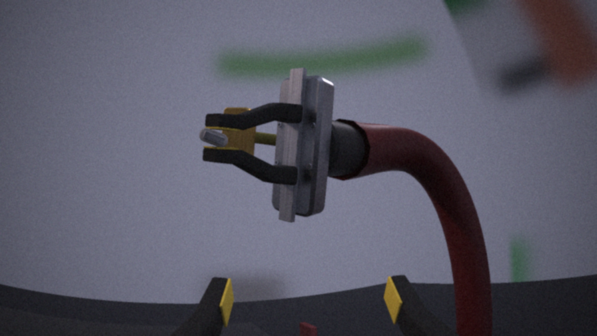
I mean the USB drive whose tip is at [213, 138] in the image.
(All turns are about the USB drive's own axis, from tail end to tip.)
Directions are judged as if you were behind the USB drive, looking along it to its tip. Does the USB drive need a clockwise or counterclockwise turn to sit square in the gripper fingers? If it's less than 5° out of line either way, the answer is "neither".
clockwise
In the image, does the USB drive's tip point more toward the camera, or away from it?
toward
